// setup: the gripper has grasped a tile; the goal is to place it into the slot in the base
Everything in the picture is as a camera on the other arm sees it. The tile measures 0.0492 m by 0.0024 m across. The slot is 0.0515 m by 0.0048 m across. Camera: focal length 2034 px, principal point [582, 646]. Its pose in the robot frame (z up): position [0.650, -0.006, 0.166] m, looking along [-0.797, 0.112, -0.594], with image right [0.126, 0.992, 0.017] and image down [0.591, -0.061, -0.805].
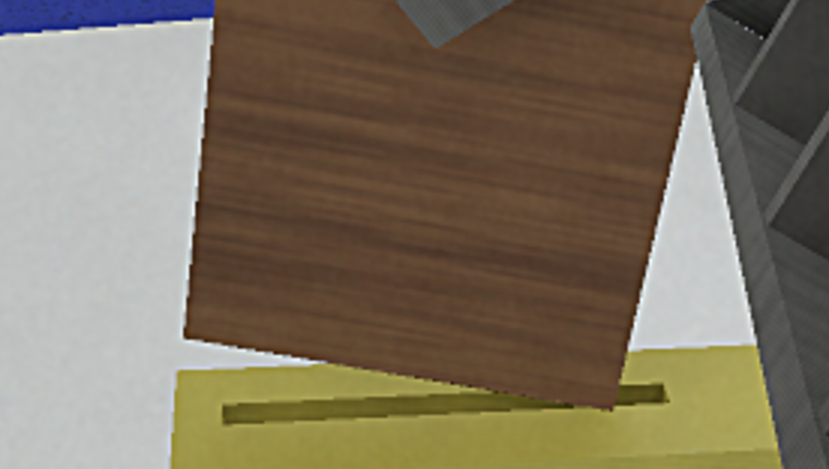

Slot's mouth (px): [446, 403]
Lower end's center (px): [401, 371]
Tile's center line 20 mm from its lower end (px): [428, 209]
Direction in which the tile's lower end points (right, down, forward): [-0.20, 0.80, 0.57]
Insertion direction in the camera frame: [-0.02, 0.80, 0.59]
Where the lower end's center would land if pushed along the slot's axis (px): [402, 406]
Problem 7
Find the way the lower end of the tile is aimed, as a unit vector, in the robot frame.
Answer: [-0.01, -0.18, -0.98]
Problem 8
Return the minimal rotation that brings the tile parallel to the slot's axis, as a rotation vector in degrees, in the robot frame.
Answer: [10, 0, 0]
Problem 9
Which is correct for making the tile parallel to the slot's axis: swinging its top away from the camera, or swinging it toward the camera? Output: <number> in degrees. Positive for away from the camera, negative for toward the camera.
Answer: 0
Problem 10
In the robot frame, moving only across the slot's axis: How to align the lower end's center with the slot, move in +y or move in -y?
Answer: +y
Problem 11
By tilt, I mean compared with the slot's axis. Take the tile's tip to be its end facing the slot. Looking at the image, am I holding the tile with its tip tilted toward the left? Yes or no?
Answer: Yes
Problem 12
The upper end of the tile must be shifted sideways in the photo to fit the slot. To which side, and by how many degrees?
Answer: Left, 10°
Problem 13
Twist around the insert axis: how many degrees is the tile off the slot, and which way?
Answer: 6°, clockwise
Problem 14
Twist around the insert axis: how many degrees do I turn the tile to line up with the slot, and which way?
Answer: 6°, counterclockwise
